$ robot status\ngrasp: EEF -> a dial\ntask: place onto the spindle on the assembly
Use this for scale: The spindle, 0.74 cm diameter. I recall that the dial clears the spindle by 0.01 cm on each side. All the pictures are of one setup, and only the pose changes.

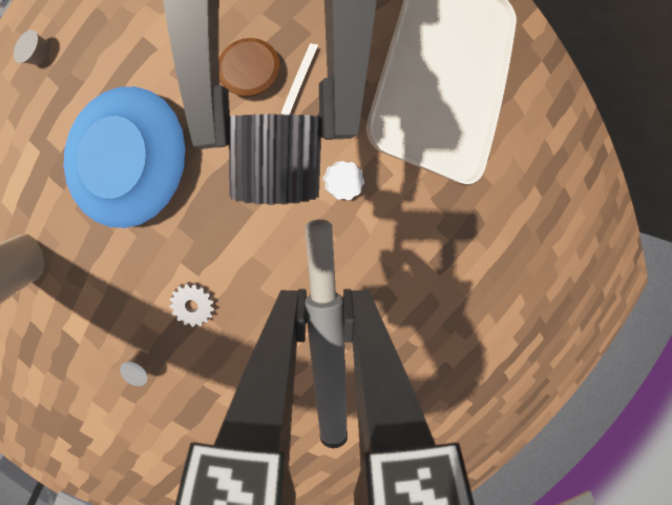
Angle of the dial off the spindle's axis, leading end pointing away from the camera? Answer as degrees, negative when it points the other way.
-1
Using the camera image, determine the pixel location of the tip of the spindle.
[318, 222]
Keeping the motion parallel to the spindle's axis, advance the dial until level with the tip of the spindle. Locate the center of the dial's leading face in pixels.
[278, 226]
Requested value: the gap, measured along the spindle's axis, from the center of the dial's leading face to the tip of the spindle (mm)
9 mm

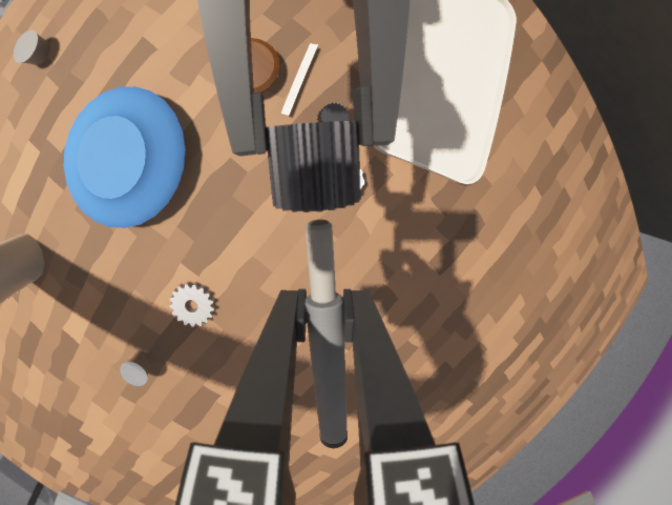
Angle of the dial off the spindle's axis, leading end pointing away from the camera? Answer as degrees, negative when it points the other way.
0
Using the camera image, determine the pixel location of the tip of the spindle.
[318, 222]
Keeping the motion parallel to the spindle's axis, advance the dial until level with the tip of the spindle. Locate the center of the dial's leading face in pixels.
[318, 222]
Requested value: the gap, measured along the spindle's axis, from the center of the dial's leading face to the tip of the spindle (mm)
6 mm

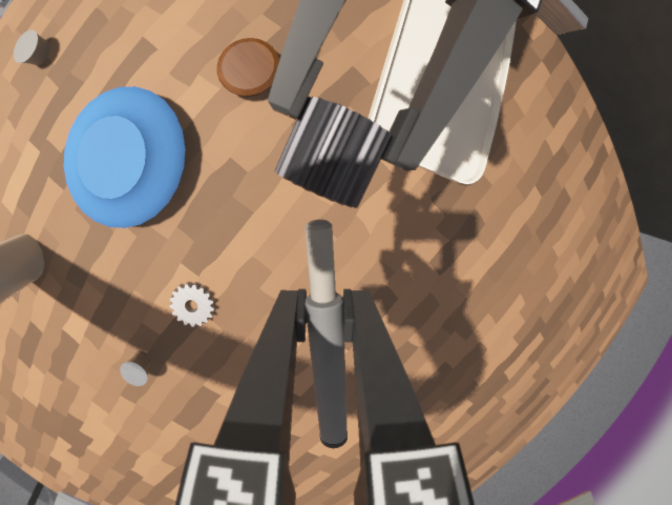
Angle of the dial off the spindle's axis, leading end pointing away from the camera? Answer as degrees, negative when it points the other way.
-3
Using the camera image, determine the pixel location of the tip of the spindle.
[318, 222]
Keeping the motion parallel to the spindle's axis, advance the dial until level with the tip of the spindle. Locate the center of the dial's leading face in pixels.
[319, 224]
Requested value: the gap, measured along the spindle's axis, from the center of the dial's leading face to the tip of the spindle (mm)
10 mm

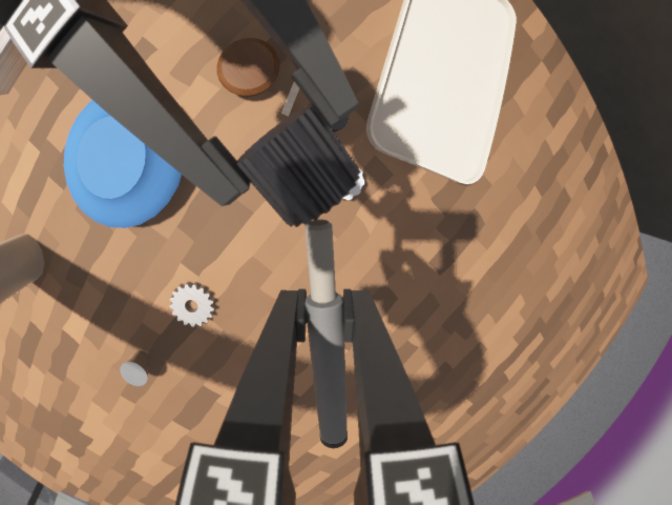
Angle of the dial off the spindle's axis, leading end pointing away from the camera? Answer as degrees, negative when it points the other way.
10
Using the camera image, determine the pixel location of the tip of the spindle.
[318, 222]
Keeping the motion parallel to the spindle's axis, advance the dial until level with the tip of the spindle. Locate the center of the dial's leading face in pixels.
[323, 224]
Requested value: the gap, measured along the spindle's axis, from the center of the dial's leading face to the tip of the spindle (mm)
8 mm

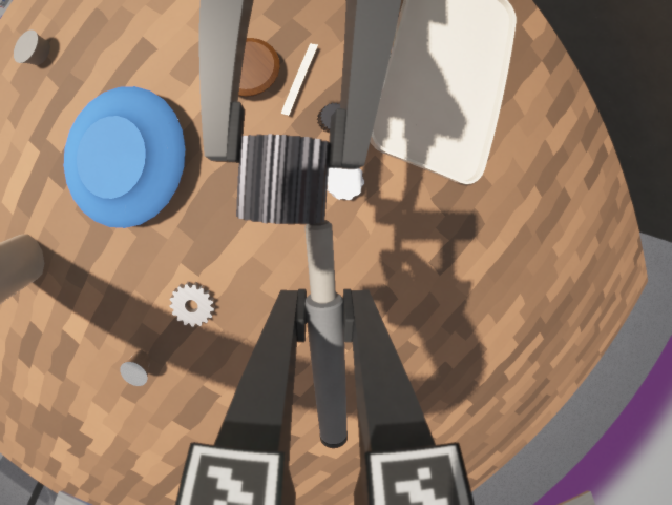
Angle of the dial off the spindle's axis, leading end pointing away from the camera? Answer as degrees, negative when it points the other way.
-9
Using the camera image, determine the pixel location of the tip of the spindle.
[318, 222]
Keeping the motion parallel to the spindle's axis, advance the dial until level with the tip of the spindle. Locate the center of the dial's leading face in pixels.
[281, 227]
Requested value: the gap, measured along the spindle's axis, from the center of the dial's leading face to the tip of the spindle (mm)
3 mm

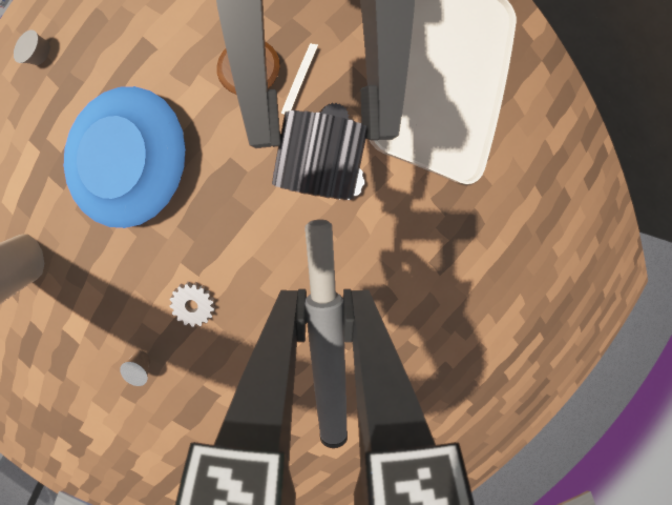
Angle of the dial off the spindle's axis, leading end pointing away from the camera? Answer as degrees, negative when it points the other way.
-5
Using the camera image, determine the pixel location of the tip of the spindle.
[318, 222]
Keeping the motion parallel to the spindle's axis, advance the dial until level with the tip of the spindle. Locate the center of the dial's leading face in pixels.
[314, 216]
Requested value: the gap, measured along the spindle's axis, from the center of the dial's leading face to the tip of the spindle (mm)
8 mm

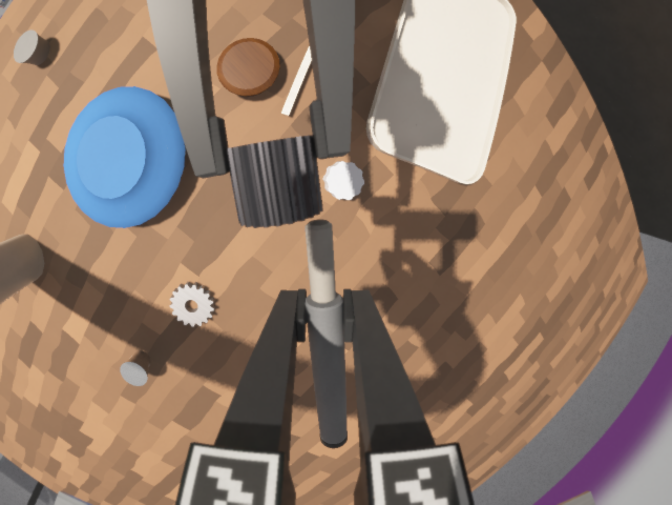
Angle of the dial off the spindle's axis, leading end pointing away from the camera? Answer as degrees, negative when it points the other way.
-2
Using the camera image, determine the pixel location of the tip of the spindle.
[318, 222]
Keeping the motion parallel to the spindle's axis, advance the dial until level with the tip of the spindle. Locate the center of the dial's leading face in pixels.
[281, 223]
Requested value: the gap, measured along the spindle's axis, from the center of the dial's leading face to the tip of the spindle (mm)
2 mm

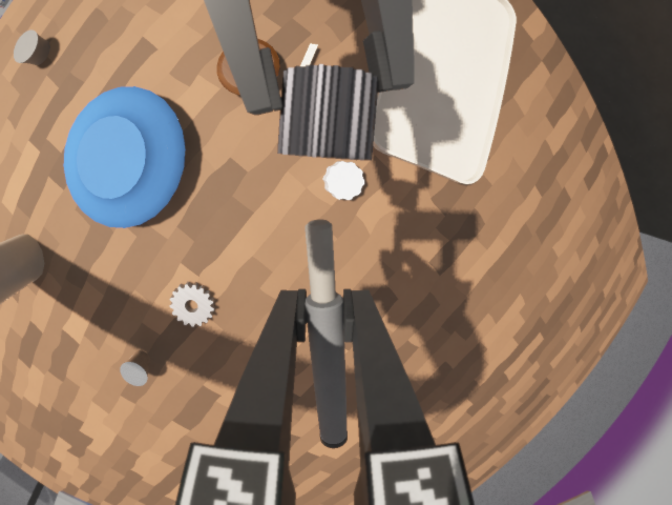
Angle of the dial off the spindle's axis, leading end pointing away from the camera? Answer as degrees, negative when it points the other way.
-3
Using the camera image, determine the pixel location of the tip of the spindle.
[318, 222]
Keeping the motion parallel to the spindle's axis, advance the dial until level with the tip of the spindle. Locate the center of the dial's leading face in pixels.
[328, 224]
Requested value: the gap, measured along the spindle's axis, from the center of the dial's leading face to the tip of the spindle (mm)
18 mm
